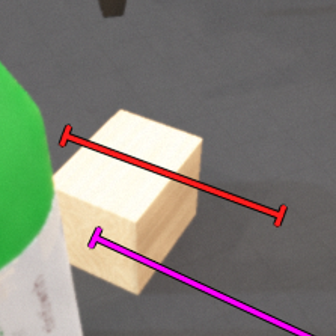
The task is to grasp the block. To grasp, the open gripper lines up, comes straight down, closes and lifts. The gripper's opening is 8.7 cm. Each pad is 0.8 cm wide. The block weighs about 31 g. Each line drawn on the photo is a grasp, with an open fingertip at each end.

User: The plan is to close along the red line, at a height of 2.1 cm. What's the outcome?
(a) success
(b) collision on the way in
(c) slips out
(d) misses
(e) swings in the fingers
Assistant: a
